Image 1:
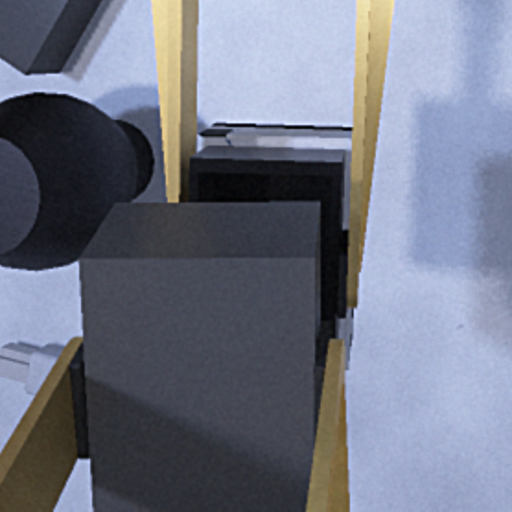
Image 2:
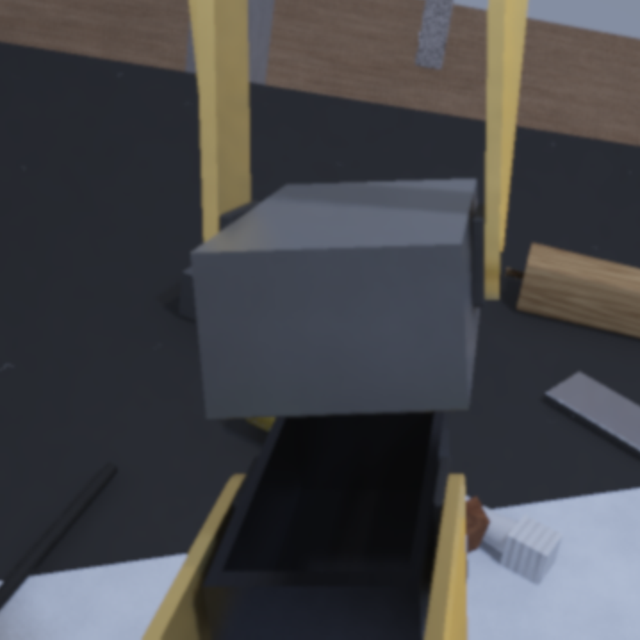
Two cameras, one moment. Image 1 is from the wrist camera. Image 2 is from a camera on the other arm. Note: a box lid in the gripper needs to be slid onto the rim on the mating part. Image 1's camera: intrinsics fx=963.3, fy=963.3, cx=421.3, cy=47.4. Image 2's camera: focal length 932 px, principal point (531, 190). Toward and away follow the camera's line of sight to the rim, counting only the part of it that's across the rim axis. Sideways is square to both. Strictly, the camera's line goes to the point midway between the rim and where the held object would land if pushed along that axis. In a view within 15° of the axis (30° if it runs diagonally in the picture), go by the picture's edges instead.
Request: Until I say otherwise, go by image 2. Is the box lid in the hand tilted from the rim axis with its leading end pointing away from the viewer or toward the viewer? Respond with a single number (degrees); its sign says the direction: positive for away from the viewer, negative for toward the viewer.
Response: -11
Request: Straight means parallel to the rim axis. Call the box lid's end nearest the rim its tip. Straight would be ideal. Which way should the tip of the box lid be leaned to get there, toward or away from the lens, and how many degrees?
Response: Away from the lens, 11°
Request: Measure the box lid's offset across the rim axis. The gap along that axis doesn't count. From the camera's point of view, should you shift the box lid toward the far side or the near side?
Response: The near side
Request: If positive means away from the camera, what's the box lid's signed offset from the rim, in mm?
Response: +5.1 mm
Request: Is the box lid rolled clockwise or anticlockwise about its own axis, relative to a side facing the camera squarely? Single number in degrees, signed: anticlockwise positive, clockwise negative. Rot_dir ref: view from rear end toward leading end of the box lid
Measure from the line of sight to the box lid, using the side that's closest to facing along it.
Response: -10
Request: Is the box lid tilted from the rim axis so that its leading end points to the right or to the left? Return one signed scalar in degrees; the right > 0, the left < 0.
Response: -1
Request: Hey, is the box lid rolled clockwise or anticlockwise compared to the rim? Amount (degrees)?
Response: 1° anticlockwise
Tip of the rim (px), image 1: (262, 277)
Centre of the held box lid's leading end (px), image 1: (222, 338)
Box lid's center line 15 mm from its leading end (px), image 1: (210, 380)
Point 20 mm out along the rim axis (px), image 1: (249, 303)
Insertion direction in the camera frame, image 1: [-0.04, -0.02, 1.00]
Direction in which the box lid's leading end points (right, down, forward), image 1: [-0.06, -0.22, 0.97]
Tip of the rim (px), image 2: (342, 476)
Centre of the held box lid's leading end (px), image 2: (367, 349)
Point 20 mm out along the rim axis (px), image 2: (333, 379)
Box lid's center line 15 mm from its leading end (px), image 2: (362, 266)
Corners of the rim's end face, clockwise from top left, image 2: (285, 394), (447, 394), (419, 586), (202, 586)
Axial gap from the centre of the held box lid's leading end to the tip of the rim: 2.22 cm
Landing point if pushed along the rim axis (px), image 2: (375, 453)
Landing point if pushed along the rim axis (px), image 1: (238, 305)
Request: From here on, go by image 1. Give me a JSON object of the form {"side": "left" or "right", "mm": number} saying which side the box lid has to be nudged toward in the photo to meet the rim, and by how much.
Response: {"side": "right", "mm": 1.8}
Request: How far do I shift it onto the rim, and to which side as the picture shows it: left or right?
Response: 1.8 mm to the right
